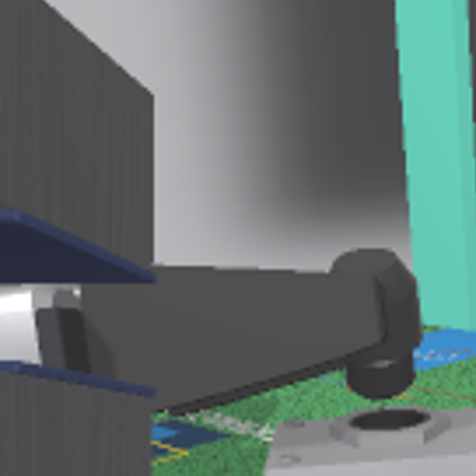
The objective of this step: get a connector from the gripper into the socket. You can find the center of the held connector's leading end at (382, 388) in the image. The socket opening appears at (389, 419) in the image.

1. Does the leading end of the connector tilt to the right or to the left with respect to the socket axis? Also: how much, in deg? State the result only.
right, 3°

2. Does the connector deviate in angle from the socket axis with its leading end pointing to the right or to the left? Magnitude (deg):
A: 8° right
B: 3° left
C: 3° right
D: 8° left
C

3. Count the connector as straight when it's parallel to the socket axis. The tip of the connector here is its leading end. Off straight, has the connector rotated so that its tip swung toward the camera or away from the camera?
Away from the camera

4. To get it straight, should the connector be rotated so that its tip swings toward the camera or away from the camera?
Toward the camera

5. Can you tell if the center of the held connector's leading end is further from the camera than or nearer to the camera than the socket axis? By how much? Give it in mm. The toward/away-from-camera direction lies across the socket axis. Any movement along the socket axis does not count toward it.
Hard to tell from this view: probably between 7.0 mm nearer and 8.0 mm further. A closer look or another angle would help.

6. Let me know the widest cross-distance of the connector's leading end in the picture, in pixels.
48 px

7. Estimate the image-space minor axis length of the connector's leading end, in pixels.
23 px

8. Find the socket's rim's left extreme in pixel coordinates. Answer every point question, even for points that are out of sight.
(353, 422)

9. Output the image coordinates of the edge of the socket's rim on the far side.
(388, 410)

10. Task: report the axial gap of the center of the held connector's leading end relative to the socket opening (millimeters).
7.4 mm

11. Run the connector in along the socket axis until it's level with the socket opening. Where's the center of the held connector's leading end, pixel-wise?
(384, 415)

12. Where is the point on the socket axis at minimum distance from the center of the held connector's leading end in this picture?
(387, 392)

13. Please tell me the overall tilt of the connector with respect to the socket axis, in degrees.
16°
